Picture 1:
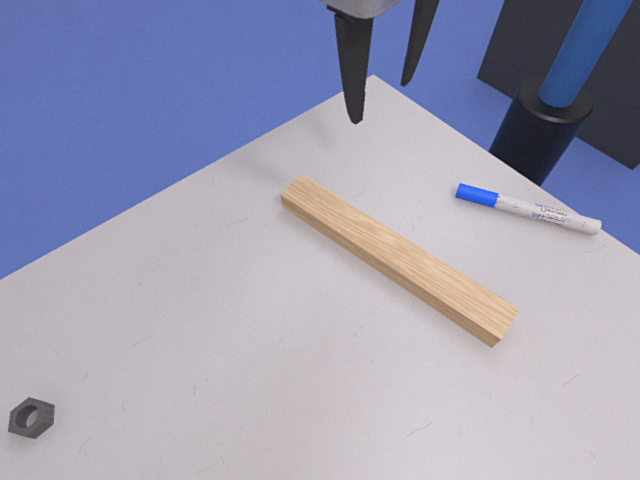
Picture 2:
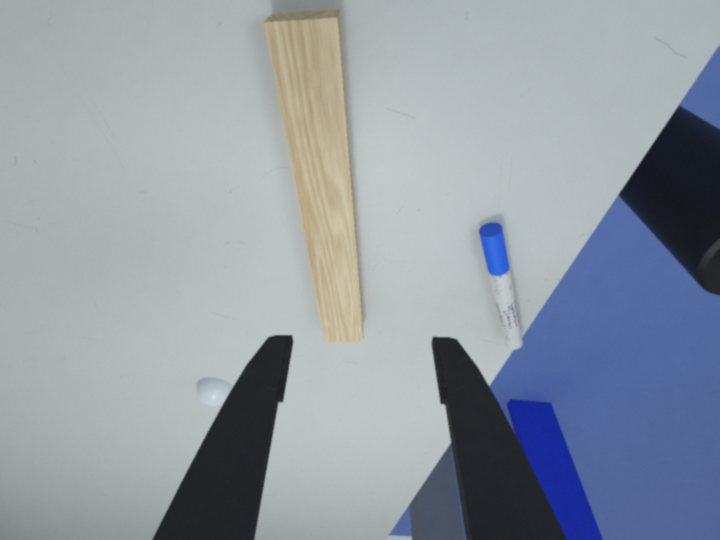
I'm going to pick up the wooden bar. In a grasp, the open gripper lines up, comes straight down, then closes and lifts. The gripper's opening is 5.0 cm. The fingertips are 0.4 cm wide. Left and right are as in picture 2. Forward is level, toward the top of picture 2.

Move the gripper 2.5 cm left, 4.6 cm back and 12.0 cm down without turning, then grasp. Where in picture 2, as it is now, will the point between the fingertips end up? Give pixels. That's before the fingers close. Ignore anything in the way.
[326, 237]

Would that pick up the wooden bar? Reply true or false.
false

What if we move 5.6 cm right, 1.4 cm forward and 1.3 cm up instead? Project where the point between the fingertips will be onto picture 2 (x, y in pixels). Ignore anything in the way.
[541, 345]

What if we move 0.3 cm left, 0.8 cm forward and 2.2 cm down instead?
[356, 280]

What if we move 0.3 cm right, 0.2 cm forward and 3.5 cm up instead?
[371, 431]

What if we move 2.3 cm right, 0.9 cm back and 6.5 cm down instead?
[410, 245]
